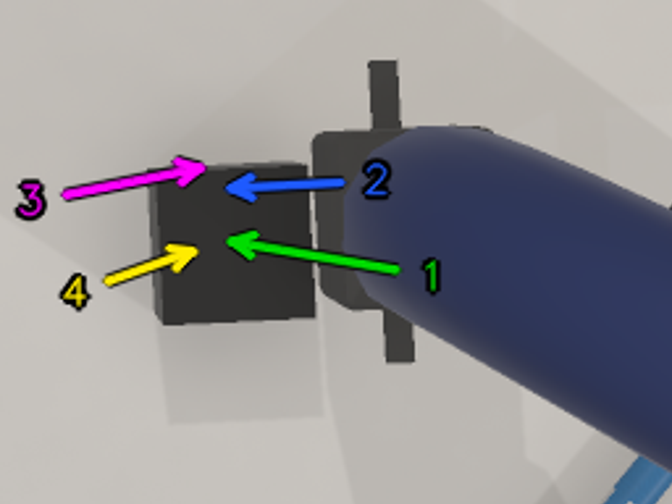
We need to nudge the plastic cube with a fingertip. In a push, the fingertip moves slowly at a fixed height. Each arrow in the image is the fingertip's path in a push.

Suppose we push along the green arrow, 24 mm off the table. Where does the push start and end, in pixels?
From (395, 269) to (232, 241)

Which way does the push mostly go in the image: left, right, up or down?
left

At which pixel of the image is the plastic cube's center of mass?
(229, 240)

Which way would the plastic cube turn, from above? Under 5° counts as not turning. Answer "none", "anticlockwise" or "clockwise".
none
